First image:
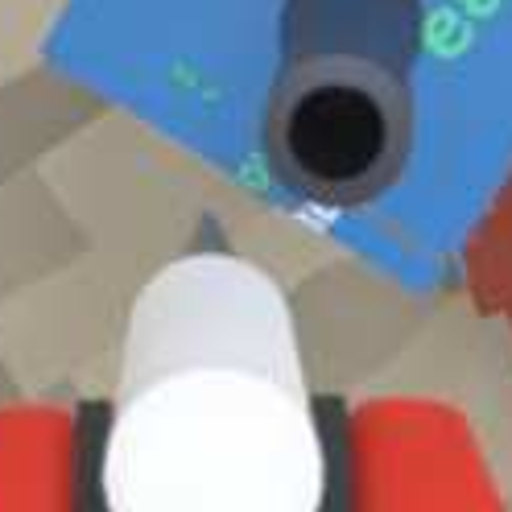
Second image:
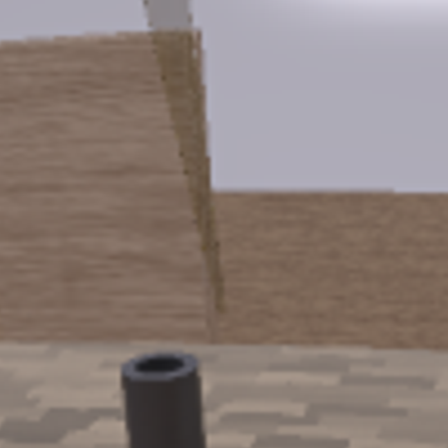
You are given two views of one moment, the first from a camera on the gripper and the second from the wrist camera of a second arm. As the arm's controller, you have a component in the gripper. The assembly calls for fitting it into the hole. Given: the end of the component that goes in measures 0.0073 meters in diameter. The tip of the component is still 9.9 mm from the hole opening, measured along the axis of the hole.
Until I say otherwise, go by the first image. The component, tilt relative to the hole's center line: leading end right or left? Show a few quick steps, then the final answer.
Leading end at [207, 219]
50 mm back along its center line: [209, 319]
If it were straight, that would be at [149, 376]
The difference has a component of 60.0 px right
At about 15.78 px/mm, that's 60.0 / 15.78 = 3.8 mm
Its rear end leans asin(3.8 / 50) = 4° that way, so its leading end points left
=> left

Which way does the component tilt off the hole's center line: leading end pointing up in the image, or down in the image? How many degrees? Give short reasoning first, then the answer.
Leading end at [207, 219]
50 mm back along its center line: [209, 319]
If it were straight, that would be at [149, 376]
The difference has a component of 57.1 px up in the image
At about 15.37 px/mm, that's 57.1 / 15.37 = 3.7 mm
Its rear end leans asin(3.7 / 50) = 4° that way, so its leading end points down in the image
=> 4° down

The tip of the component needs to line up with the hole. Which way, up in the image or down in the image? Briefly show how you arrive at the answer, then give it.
Leading end at [207, 219], hole at [336, 132]
Gap along the axis ≈ 9.9 mm
Pushed straight in, it lands at [216, 196]
Its miss has a component of 65.6 px down in the image
Scale that way ≈ 11.51 px/mm
Offset = 65.6 / 11.51 = 5.7 mm
=> up

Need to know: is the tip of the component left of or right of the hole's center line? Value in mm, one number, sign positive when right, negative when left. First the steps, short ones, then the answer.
Leading end at [207, 219], hole at [336, 132]
Gap along the axis ≈ 9.9 mm
Pushed straight in, it lands at [216, 196]
Its miss has a component of 120.0 px left
Scale that way ≈ 11.57 px/mm
Offset = 120.0 / 11.57 = 10.4 mm
=> -10.4
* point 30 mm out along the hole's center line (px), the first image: [327, 199]
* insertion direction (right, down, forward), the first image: [0.08, -0.32, 0.95]
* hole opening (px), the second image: [159, 365]
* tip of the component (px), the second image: [222, 312]
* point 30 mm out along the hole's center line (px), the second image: [144, 188]
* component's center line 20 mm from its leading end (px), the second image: [200, 191]
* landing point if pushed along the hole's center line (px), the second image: [226, 369]
